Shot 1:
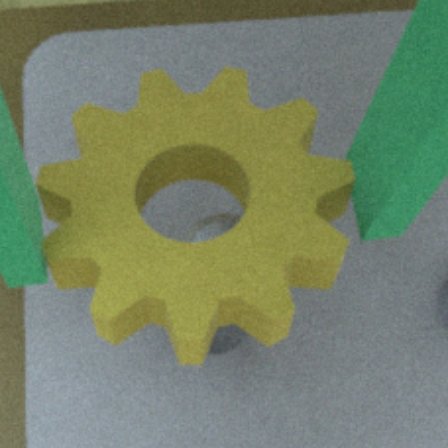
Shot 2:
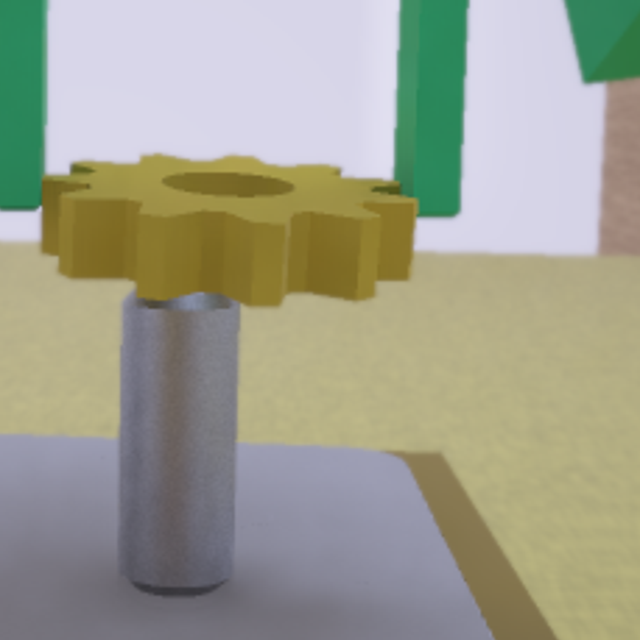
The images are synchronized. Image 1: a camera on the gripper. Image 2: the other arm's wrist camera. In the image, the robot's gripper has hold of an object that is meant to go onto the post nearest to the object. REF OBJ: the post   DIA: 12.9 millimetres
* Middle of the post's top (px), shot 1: [227, 253]
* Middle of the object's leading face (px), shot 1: [192, 225]
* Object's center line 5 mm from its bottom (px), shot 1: [192, 205]
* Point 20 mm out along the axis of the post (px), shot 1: [241, 189]
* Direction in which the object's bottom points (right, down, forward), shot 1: [0.09, 0.38, 0.92]
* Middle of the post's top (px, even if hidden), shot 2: [181, 287]
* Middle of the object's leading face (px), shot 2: [223, 258]
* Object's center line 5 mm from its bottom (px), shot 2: [226, 212]
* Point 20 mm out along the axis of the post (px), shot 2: [185, 104]
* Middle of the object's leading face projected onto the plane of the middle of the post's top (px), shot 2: [222, 291]
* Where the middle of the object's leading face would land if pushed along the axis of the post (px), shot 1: [191, 235]
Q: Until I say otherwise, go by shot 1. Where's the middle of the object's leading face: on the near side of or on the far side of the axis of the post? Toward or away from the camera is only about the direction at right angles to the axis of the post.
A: Far side
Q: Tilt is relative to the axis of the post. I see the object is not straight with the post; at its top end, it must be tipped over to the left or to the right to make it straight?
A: It must be tipped to the right.
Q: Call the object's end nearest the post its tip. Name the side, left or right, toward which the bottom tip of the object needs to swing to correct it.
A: left
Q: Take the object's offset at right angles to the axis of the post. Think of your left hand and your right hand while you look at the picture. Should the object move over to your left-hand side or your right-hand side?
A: It should move over to the right-hand side.
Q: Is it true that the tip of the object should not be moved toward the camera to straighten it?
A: Yes
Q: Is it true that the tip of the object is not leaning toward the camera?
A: No
